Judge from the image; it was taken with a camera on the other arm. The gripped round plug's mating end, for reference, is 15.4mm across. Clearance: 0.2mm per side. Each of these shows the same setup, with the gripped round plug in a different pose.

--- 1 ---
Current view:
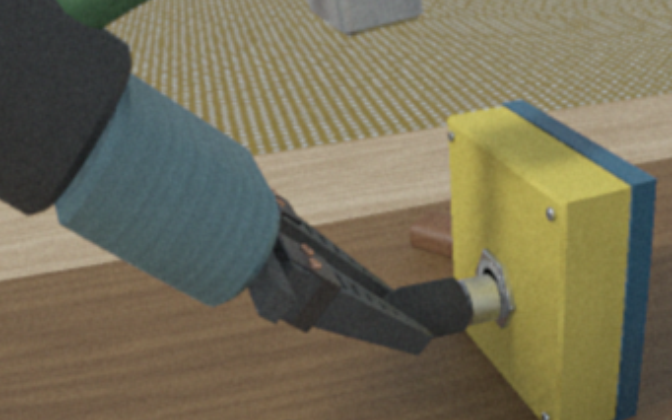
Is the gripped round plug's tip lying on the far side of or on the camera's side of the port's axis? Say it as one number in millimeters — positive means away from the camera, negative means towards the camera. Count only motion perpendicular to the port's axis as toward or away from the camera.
-3
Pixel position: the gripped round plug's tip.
(496, 296)
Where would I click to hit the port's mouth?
(491, 289)
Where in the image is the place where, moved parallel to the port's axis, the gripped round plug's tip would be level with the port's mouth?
(497, 295)

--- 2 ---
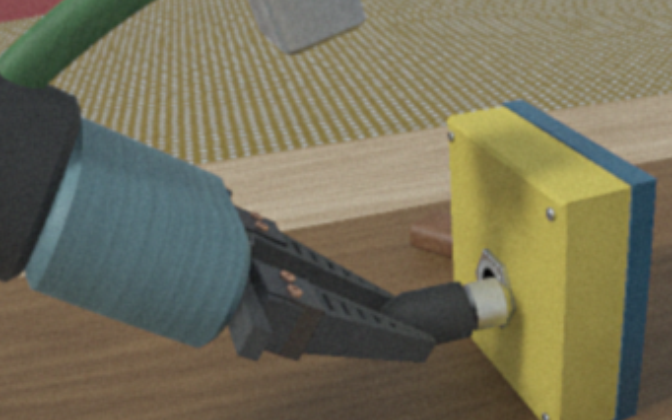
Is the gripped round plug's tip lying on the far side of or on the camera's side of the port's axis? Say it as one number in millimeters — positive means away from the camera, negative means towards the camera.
-13
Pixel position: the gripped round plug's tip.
(504, 299)
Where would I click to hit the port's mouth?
(491, 289)
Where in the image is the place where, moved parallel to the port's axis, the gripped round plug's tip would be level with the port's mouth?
(509, 298)

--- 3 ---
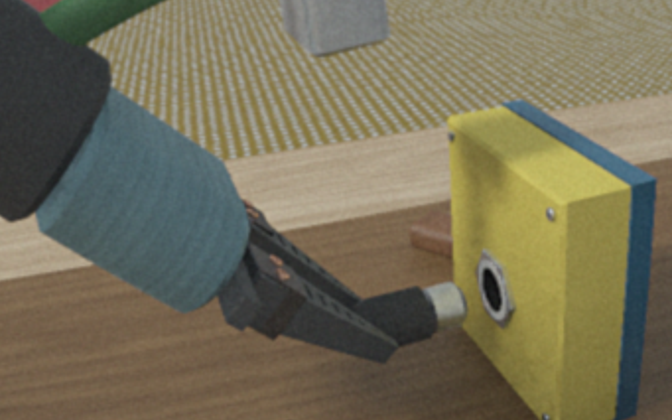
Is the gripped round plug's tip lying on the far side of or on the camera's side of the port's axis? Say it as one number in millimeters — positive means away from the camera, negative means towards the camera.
+8
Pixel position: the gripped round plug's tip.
(461, 302)
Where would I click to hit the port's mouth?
(491, 289)
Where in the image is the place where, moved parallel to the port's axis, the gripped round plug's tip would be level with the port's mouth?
(485, 295)

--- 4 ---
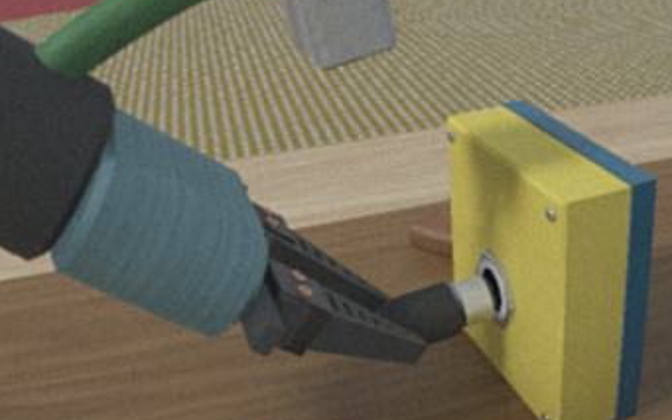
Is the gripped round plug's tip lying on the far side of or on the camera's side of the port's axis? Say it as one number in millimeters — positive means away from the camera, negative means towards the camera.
+1
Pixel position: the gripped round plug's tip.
(489, 294)
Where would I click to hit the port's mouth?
(491, 289)
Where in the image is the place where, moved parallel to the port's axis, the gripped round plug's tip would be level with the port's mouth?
(491, 294)

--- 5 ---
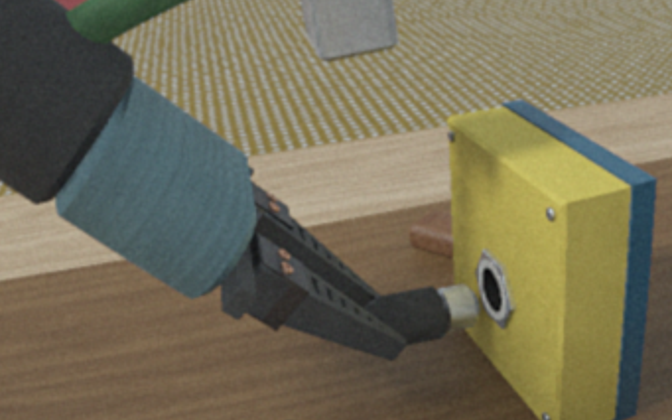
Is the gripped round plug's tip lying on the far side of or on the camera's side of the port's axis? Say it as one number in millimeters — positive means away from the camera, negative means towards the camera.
+15
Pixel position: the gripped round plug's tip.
(472, 304)
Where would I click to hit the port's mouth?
(491, 289)
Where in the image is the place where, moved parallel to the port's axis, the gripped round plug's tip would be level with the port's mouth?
(479, 302)

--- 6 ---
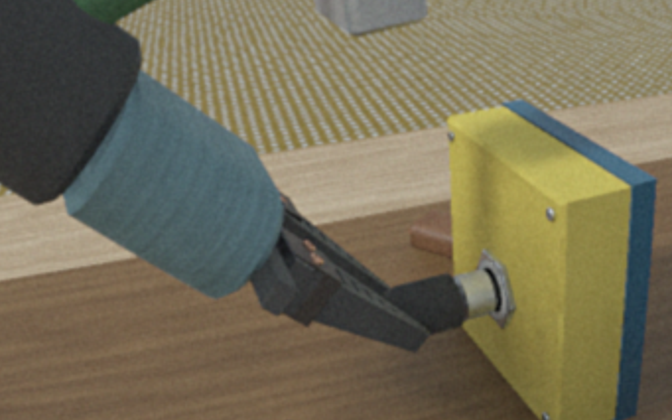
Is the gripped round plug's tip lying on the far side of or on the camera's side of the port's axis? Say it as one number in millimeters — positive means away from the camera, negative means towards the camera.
0
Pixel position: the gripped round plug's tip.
(491, 289)
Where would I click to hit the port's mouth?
(491, 289)
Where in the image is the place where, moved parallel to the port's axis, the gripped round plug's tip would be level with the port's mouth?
(491, 289)

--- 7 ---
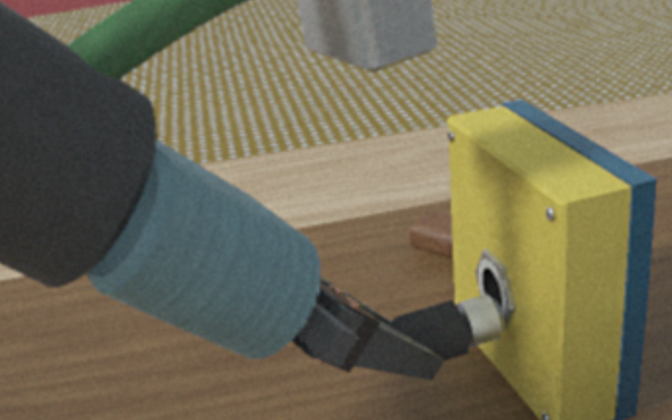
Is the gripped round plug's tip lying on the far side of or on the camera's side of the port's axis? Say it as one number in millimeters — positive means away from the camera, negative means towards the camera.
-3
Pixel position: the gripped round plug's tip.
(498, 314)
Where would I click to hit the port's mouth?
(491, 289)
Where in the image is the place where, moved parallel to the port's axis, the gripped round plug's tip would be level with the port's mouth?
(501, 313)

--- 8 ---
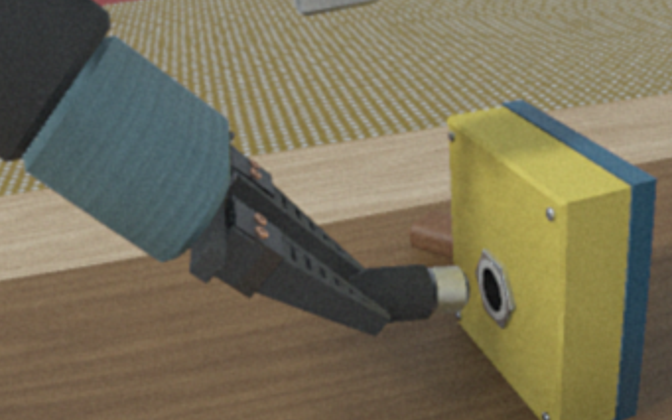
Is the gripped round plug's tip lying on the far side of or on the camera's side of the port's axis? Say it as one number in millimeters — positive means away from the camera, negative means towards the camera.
+3
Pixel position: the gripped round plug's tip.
(463, 288)
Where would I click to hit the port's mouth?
(491, 289)
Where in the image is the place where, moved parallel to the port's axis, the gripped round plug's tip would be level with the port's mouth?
(486, 282)
